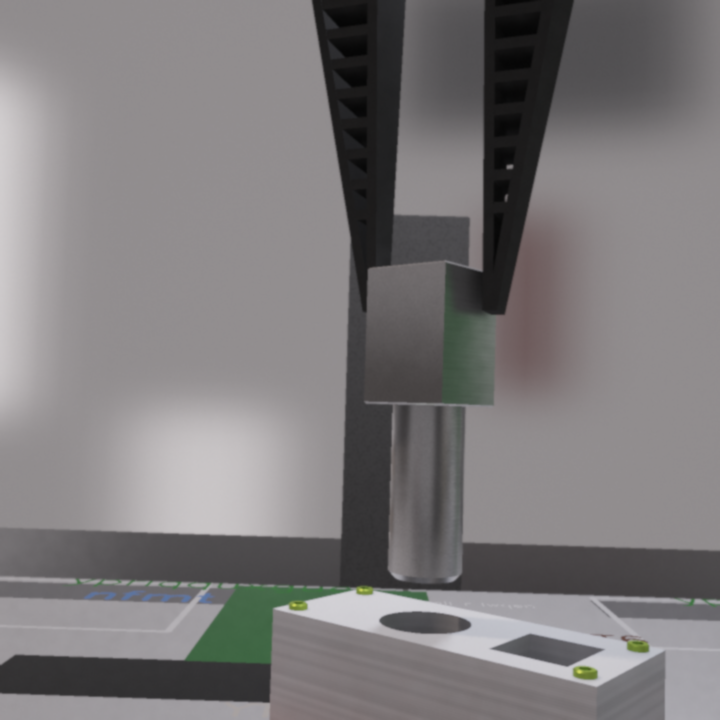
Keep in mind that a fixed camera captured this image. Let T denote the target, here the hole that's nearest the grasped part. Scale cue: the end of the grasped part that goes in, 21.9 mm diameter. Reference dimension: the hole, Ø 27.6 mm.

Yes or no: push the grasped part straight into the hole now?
Yes. It's lined up and straight, so slide it straight in.
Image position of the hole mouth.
[425, 622]
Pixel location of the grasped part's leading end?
[424, 577]
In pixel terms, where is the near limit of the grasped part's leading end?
[424, 583]
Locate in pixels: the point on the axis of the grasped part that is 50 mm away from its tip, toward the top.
[429, 409]
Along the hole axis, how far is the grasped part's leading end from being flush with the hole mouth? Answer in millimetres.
13.3 mm
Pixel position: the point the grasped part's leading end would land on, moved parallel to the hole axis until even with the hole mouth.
[423, 622]
